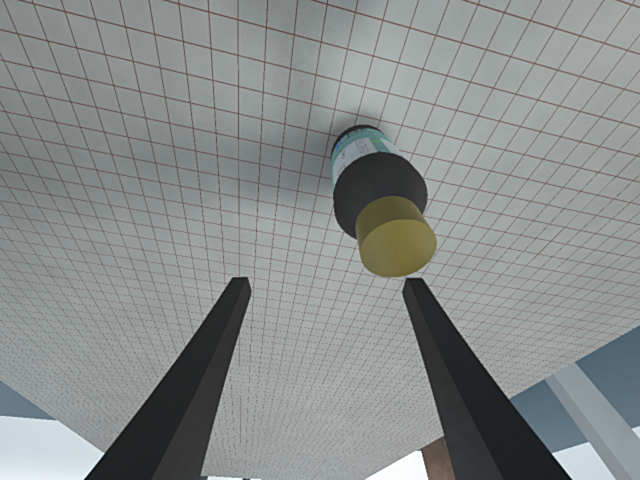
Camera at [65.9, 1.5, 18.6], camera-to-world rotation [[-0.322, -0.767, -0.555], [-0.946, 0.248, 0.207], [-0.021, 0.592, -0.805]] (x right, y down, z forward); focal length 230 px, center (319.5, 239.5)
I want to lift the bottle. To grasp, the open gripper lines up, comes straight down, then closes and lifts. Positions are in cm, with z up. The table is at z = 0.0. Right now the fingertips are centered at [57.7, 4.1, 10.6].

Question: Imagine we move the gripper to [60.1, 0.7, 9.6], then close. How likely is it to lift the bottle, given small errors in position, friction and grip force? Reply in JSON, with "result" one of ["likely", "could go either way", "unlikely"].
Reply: {"result": "likely"}

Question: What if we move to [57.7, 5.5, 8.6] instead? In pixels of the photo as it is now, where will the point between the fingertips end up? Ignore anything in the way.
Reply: [304, 263]

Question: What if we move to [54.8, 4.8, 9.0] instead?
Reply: [329, 297]
